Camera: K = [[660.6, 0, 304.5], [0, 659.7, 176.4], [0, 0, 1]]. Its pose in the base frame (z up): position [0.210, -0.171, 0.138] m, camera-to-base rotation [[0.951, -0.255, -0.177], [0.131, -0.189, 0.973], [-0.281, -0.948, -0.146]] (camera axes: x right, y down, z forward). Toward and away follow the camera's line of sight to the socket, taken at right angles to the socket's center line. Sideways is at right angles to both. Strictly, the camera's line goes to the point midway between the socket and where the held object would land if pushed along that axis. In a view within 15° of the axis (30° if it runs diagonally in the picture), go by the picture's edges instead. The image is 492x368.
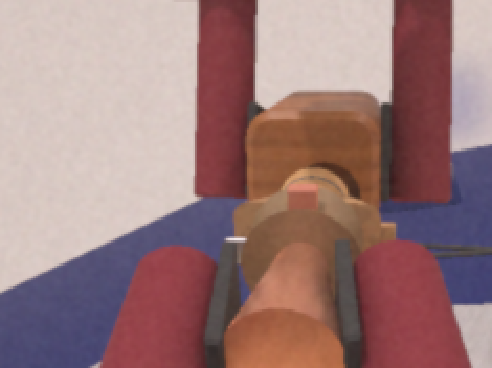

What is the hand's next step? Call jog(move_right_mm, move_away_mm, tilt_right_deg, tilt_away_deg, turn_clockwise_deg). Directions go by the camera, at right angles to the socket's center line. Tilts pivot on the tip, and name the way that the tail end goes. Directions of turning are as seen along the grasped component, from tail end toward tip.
jog(1.8, 0.1, -4, -7, 0)
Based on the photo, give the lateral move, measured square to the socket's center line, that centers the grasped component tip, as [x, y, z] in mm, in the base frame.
[1.3, 0.0, -1.1]
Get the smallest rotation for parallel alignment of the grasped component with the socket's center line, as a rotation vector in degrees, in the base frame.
[-8, 0, 1]
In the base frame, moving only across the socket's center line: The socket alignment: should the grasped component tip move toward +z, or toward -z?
-z
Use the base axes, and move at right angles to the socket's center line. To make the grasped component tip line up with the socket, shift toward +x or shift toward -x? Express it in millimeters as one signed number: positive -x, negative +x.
-1.3
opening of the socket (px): x=325, y=197
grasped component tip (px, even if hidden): x=314, y=199
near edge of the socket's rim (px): x=338, y=165
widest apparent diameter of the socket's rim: 71 px
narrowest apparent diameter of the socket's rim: 68 px
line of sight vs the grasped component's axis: 23.0°
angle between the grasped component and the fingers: 8.8°
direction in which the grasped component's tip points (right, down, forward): [0.09, -0.35, 0.93]
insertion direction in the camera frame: [0.12, -0.22, 0.97]
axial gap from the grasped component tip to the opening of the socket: 4.6 mm
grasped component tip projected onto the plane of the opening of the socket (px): x=317, y=193
